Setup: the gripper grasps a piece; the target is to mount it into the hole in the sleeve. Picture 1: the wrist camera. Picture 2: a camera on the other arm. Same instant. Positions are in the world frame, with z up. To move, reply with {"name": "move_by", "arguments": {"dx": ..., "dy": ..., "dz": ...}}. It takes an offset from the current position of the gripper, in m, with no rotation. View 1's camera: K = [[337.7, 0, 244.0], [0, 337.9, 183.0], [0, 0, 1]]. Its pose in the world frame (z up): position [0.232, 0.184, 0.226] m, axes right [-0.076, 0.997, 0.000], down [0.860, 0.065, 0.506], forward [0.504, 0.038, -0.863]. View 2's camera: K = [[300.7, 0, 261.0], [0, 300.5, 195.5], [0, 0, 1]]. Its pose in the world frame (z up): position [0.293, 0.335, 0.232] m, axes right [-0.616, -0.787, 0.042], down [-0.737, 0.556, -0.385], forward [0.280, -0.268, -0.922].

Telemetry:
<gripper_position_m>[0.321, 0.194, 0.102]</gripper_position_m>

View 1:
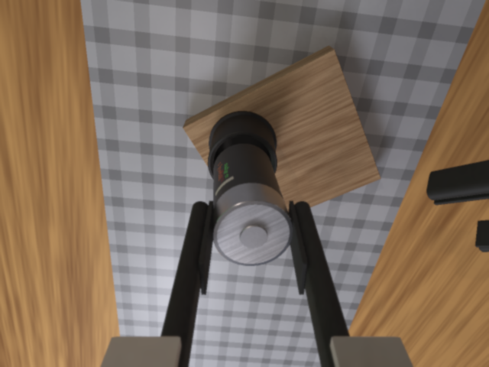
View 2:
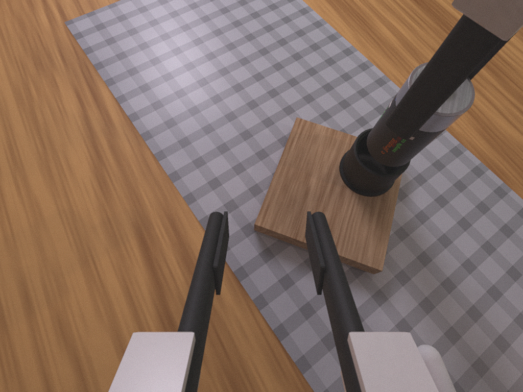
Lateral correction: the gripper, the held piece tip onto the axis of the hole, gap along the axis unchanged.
{"name": "move_by", "arguments": {"dx": 0.002, "dy": 0.000, "dz": 0.000}}

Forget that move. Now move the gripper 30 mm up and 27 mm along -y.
{"name": "move_by", "arguments": {"dx": 0.000, "dy": -0.027, "dz": 0.030}}
